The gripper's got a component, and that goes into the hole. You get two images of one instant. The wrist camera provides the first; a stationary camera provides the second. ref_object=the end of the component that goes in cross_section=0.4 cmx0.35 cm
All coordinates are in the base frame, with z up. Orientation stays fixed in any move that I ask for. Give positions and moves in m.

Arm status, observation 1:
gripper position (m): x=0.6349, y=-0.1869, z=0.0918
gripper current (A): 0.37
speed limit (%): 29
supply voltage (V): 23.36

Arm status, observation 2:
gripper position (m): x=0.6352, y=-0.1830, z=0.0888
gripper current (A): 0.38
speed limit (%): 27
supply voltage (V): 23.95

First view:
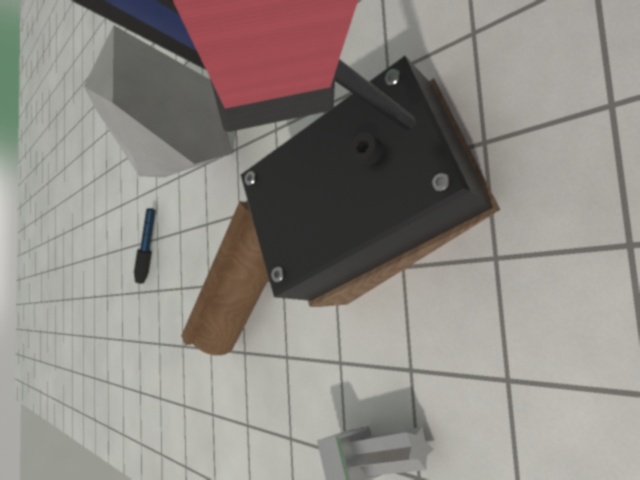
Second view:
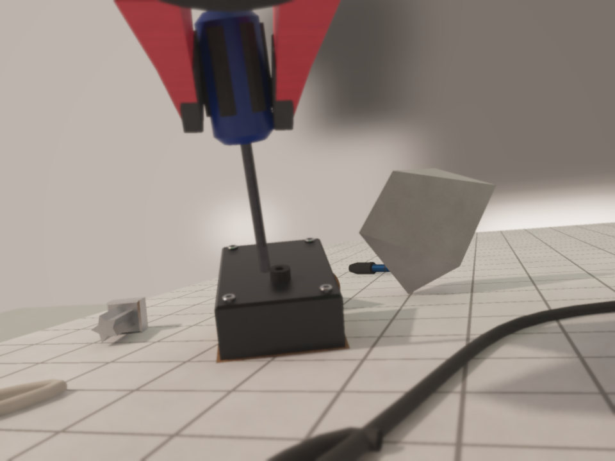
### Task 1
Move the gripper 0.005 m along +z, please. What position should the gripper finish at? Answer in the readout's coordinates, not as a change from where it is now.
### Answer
x=0.6352, y=-0.1830, z=0.0938
